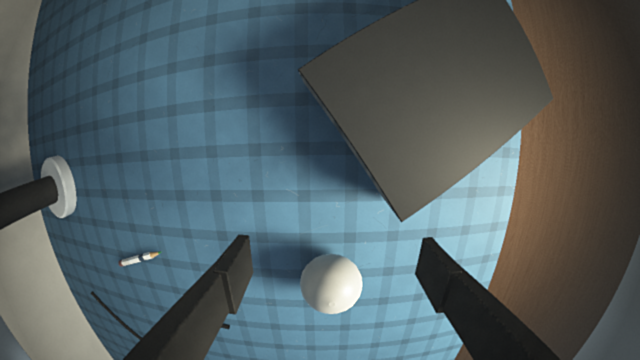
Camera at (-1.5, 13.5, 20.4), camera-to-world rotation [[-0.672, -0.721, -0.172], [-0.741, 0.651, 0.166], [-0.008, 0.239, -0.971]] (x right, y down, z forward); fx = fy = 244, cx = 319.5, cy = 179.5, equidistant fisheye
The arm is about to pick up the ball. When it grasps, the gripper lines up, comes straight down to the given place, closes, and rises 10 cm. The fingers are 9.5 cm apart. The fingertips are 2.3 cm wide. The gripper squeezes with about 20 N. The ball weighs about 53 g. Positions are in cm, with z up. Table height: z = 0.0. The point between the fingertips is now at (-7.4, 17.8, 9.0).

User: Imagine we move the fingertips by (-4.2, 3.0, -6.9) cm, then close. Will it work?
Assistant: Yes.

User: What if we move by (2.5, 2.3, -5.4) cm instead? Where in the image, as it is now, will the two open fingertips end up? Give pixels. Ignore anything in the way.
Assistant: (228, 213) and (350, 218)

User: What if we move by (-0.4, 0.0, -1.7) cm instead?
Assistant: (263, 246) and (412, 247)
